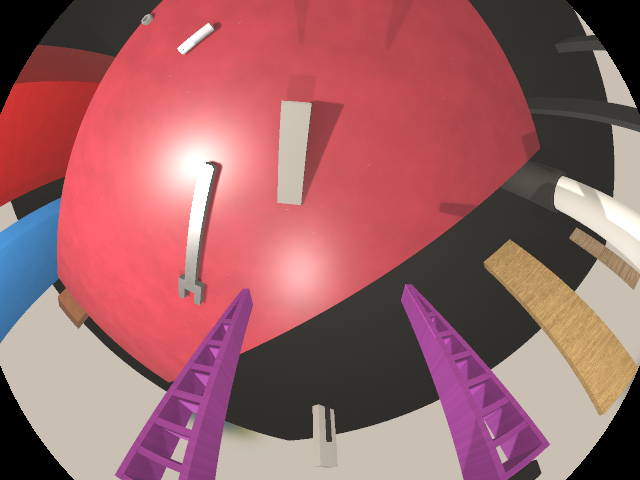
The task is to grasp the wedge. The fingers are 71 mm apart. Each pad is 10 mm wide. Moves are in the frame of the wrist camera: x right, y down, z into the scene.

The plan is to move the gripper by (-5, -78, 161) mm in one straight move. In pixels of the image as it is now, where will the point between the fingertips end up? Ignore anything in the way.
(319, 196)

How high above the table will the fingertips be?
-3 mm

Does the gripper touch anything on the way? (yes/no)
yes

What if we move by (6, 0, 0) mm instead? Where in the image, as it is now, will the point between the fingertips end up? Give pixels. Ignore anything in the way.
(342, 297)

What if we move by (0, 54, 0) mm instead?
(327, 391)

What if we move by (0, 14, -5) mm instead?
(328, 329)

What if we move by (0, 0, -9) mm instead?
(329, 302)
